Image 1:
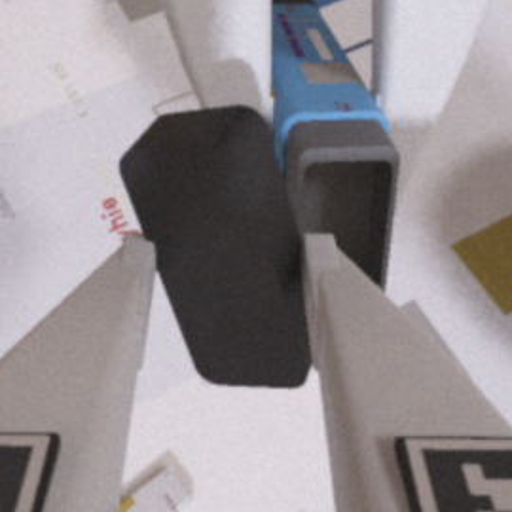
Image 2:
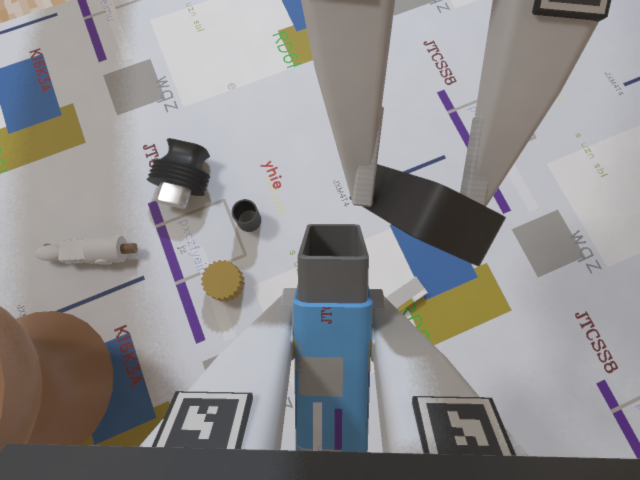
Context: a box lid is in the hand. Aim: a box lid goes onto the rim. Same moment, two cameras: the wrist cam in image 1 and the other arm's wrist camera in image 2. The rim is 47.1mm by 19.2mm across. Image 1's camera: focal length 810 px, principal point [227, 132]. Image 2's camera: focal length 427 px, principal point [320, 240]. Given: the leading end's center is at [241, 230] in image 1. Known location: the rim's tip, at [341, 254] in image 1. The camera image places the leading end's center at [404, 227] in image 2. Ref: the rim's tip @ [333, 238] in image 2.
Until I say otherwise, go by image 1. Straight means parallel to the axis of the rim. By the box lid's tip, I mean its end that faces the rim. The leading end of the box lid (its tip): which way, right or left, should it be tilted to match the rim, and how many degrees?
Left, 25°
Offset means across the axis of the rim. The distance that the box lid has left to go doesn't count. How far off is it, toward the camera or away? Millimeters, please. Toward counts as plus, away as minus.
+15.5 mm
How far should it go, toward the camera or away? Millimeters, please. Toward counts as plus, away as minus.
-15.5 mm
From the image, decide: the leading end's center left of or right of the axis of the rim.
left
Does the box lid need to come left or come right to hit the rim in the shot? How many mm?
Right, 16.9 mm
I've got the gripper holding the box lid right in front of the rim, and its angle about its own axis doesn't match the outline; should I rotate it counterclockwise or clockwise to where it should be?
Rotate it 17° clockwise.
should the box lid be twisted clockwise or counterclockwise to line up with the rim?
clockwise
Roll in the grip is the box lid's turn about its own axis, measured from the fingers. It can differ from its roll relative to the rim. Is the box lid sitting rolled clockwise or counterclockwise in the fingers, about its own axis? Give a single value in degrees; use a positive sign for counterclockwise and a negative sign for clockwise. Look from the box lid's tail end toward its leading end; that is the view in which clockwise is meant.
18
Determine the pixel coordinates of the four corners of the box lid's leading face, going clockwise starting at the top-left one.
[146, 114], [261, 101], [331, 338], [225, 336]
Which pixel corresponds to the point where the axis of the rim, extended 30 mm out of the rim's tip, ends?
[381, 359]
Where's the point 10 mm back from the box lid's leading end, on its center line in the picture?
[222, 263]
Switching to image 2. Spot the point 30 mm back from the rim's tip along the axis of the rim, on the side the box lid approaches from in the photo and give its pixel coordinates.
[334, 140]
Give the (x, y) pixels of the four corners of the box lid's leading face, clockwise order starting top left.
[345, 196], [399, 221], [486, 270], [413, 237]
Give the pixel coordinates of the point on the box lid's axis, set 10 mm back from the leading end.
[420, 196]
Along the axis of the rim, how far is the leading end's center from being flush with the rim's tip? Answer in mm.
5.8 mm
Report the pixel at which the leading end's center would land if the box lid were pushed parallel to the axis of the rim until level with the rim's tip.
[403, 247]
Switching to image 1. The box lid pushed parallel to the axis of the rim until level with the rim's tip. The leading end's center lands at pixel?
[238, 213]
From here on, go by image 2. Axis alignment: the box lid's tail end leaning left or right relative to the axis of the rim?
right
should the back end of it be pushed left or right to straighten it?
left
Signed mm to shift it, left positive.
21.2 mm
